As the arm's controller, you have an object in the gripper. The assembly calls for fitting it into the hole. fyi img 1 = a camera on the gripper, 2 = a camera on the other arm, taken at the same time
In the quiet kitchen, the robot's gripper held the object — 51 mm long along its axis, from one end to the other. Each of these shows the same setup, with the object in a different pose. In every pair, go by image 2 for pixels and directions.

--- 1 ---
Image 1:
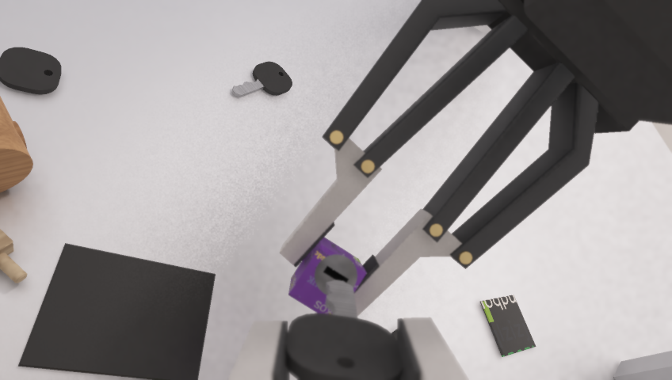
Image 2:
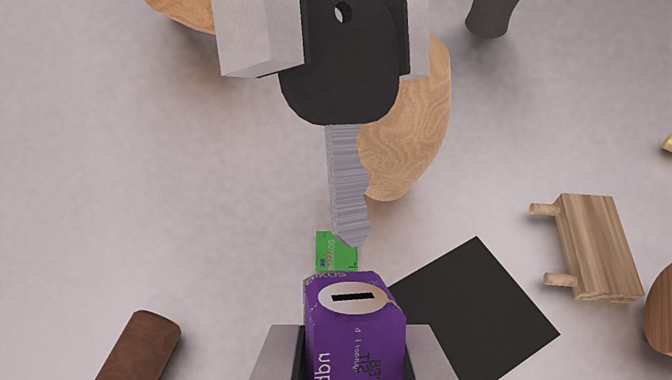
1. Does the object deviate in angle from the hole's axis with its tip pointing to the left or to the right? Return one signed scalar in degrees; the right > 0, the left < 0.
5

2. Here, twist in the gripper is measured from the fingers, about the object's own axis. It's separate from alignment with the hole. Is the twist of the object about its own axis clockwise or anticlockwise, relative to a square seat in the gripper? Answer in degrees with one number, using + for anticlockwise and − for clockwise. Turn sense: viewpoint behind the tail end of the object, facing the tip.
-10

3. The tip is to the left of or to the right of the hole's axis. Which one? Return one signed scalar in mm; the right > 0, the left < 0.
0
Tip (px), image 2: (353, 245)
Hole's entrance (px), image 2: (352, 296)

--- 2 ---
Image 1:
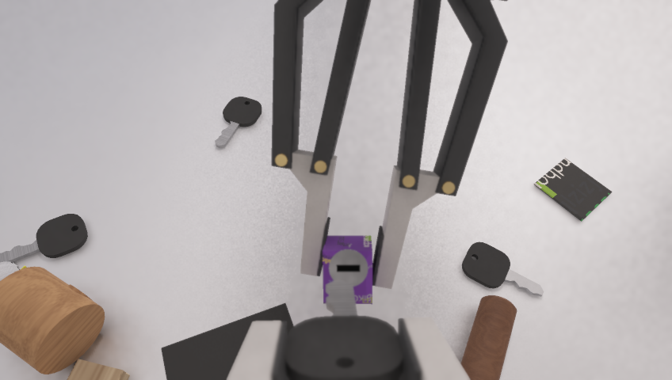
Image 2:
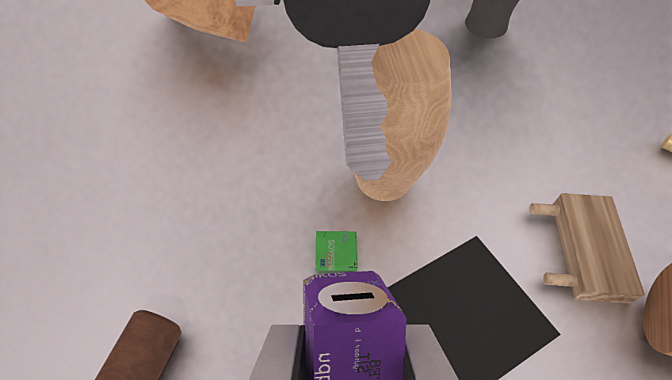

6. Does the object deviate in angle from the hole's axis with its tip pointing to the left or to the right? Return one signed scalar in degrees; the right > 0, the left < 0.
5

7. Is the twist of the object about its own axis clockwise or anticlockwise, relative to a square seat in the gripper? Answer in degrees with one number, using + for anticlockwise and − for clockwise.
0

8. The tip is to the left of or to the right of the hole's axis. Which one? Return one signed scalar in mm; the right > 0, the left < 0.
3
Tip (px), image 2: (370, 179)
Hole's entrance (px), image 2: (352, 296)
